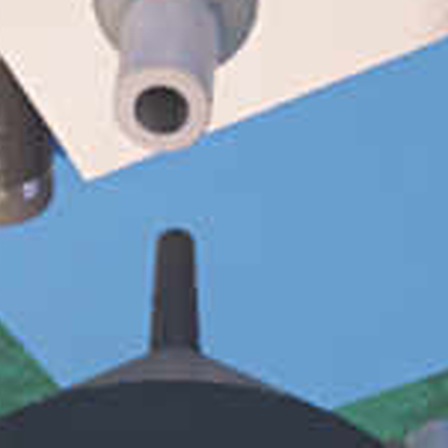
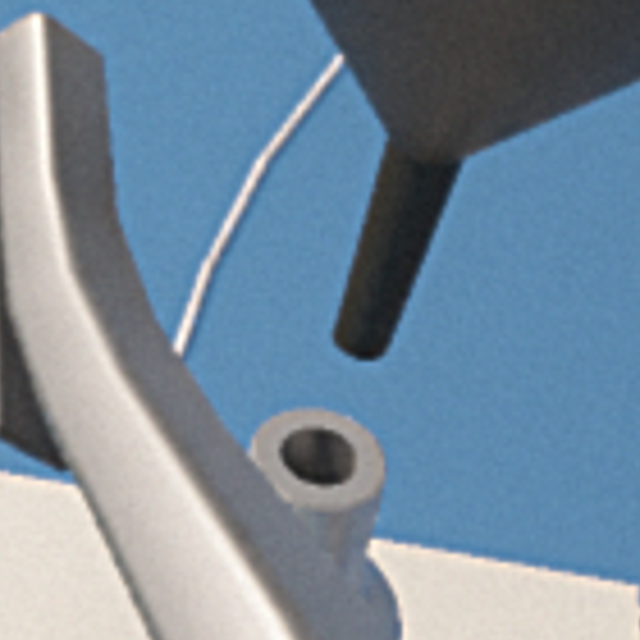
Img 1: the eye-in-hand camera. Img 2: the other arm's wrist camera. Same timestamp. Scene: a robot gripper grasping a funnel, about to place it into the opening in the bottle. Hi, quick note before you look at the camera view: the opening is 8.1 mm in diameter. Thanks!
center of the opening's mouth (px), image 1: x=161, y=110
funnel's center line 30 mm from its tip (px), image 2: x=447, y=82
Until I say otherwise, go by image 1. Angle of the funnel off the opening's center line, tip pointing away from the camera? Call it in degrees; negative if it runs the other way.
+4
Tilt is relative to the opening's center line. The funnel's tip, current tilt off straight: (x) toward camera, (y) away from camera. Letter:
y
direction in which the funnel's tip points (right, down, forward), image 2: [-0.08, 0.77, 0.63]
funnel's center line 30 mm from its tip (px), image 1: x=174, y=399
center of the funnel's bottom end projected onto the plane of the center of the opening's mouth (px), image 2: x=327, y=497
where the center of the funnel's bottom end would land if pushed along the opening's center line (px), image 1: x=186, y=137
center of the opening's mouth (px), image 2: x=319, y=456
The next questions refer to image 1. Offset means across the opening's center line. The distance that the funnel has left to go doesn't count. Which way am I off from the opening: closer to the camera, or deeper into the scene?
Deeper into the scene.
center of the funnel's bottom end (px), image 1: x=175, y=244
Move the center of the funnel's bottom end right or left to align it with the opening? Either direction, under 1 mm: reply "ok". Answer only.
left
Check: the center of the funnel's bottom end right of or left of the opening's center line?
right
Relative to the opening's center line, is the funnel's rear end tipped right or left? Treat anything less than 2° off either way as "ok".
right
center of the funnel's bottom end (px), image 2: x=360, y=340
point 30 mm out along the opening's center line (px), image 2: x=361, y=242
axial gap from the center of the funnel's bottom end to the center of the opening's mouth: 23 mm
